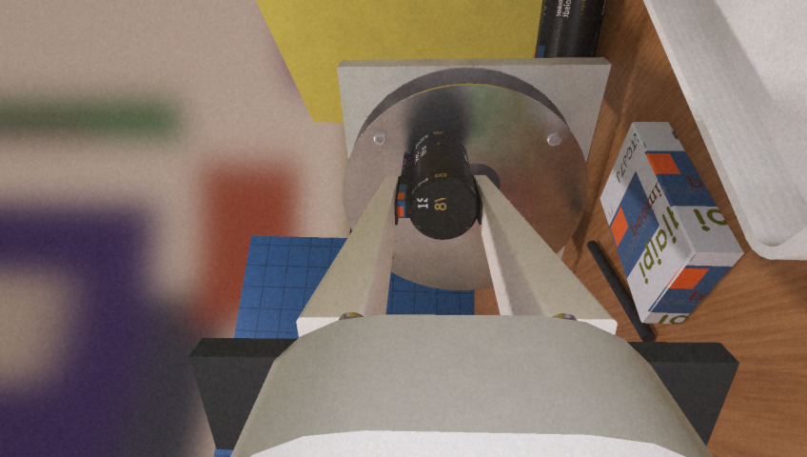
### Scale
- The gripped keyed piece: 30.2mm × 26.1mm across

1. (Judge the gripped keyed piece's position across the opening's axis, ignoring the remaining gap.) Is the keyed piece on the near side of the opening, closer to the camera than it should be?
Yes
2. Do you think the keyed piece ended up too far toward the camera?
Yes
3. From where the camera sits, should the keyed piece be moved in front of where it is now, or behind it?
behind
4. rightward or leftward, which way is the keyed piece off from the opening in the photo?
leftward
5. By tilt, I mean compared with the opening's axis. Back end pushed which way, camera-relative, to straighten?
Away from the camera.
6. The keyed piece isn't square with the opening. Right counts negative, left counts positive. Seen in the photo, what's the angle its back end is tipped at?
-2°
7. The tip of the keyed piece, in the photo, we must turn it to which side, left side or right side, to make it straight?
right
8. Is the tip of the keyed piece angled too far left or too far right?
Too far left
